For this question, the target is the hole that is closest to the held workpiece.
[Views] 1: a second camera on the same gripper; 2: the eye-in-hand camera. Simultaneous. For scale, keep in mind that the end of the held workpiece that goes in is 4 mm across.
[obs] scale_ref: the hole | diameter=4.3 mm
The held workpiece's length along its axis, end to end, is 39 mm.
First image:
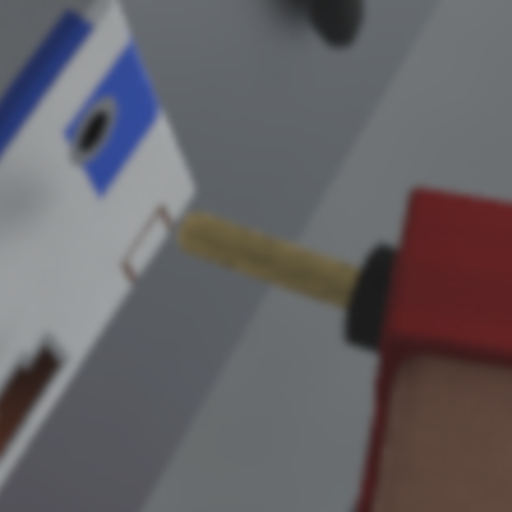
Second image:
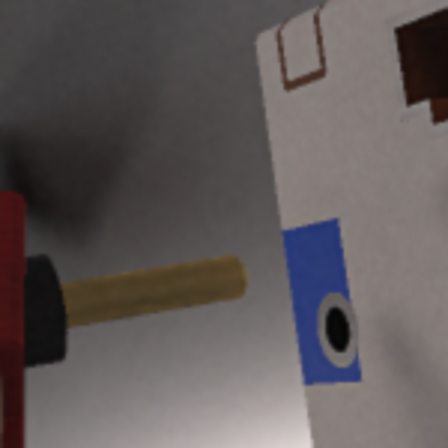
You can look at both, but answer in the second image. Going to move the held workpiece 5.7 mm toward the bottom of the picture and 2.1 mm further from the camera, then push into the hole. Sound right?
No. Swing the held workpiece's tail end 4° toward the top of the picture and 8° nearer to the camera, pivoting on its tip. Then make that move, and guide it straight in.
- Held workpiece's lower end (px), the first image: (185, 229)
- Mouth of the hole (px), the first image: (93, 131)
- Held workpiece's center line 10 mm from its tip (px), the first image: (283, 264)
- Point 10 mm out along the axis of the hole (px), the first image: (182, 182)
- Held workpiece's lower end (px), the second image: (241, 275)
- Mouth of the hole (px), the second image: (338, 329)
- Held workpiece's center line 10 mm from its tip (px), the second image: (137, 293)
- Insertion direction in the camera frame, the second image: [0.93, -0.02, 0.38]
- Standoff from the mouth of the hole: 10.6 mm
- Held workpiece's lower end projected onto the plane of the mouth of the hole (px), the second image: (341, 266)
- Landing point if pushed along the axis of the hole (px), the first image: (93, 176)
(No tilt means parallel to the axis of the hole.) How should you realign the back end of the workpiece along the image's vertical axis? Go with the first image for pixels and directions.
Tilt it down
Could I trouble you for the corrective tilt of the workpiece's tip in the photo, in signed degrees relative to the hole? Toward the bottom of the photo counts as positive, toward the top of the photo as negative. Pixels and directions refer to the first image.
-9°
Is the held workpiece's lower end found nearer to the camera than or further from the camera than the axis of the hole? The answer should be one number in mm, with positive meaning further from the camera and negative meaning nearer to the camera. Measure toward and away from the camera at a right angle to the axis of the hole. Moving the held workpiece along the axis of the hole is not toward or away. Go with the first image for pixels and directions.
4.9
